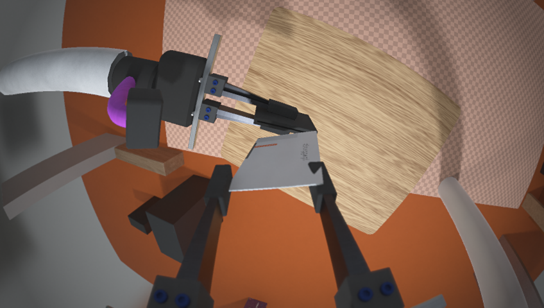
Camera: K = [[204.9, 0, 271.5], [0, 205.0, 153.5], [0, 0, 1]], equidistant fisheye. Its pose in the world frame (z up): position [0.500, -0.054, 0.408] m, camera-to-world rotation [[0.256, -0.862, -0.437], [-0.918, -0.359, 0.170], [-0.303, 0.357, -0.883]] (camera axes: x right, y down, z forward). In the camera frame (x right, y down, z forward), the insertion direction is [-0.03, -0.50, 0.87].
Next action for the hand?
Tilt the grasped card's back end 9° right and 8° farther from the camera, pivoting on its tip. Twist it 26° clockwise, as seen from its back end. Shift the grasped card 1.2 mm right and 4.7 mm closer to the camera. Then push it straight in.
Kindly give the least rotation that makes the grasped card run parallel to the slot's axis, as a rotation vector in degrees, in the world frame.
[12, -2, 0]
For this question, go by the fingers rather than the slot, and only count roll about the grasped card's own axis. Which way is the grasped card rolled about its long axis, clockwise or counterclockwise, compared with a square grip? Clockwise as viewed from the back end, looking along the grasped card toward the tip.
Counterclockwise
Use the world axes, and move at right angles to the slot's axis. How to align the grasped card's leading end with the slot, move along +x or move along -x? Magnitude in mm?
4.7 mm +x
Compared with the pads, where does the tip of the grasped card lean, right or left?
Right
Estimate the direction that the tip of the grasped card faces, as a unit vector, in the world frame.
[0.00, 0.16, -0.99]
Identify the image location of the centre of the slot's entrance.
[286, 127]
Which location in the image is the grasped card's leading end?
[286, 134]
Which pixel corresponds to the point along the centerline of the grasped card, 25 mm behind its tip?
[283, 145]
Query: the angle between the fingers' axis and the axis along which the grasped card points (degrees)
12
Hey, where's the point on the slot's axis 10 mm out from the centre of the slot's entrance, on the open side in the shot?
[287, 132]
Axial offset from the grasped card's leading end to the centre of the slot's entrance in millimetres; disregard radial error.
4.5 mm
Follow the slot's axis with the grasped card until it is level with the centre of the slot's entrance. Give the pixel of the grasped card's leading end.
[286, 132]
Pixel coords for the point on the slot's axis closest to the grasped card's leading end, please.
[286, 129]
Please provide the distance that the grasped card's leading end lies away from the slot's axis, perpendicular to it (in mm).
4.9
